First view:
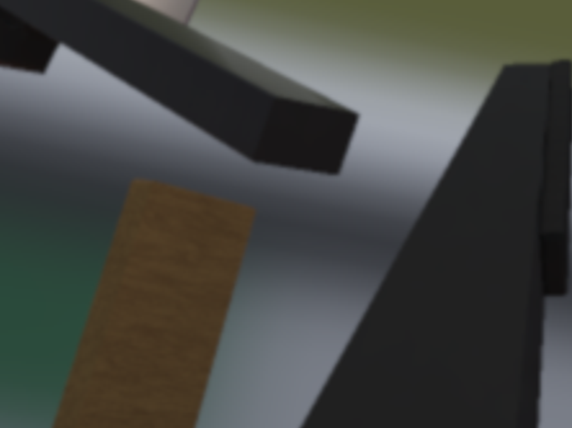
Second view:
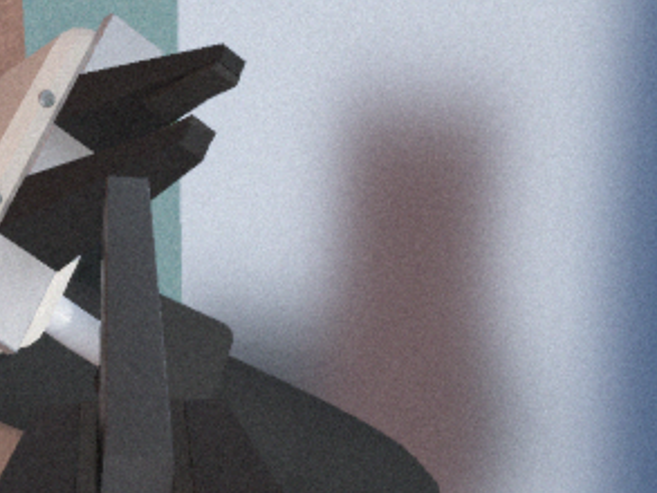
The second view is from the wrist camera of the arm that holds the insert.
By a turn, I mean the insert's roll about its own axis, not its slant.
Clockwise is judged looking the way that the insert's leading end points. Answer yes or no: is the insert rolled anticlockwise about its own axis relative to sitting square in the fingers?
No
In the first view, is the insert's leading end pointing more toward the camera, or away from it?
Toward
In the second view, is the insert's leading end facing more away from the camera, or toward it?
Away
